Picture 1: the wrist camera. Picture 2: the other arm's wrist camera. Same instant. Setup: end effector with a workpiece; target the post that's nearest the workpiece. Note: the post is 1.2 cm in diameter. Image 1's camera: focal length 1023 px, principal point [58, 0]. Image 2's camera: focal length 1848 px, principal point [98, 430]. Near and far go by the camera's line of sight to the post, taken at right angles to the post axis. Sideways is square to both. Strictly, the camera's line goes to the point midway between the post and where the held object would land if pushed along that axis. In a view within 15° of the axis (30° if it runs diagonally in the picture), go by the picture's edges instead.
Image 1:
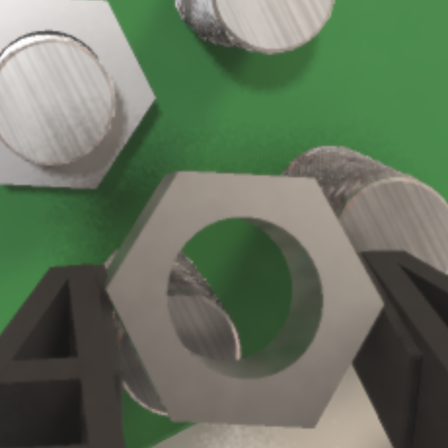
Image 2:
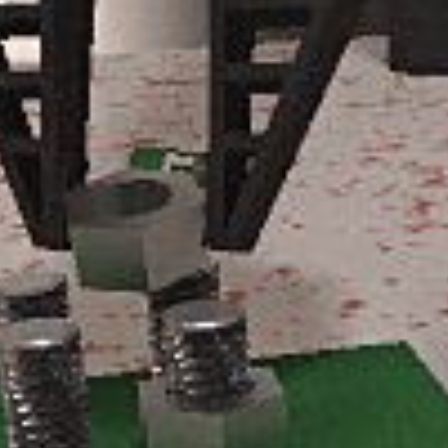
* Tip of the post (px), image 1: [178, 354]
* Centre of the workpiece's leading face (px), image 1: [222, 287]
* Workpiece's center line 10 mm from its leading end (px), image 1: [244, 296]
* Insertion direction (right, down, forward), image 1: [-0.04, 0.00, 1.00]
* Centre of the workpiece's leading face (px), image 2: [140, 261]
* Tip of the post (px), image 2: [180, 263]
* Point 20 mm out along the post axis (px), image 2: [170, 131]
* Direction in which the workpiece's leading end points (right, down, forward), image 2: [0.14, 0.84, 0.52]
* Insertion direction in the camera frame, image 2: [0.09, 0.93, 0.35]
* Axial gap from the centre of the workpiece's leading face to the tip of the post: 2.2 mm
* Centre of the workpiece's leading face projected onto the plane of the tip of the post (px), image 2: [142, 275]
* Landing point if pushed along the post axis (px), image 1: [217, 280]

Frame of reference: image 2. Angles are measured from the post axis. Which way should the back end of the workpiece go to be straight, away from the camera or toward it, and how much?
Away from the camera, 11 degrees.

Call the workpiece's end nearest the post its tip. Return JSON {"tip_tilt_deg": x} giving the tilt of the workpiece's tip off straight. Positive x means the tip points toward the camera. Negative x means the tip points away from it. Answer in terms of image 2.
{"tip_tilt_deg": -11}

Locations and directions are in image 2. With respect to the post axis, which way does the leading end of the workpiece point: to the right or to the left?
Right

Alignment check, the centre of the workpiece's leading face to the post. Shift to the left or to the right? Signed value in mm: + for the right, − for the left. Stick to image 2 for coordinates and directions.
5.9

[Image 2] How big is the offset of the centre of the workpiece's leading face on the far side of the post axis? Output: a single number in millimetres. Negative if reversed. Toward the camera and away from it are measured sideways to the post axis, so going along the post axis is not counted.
-4.9
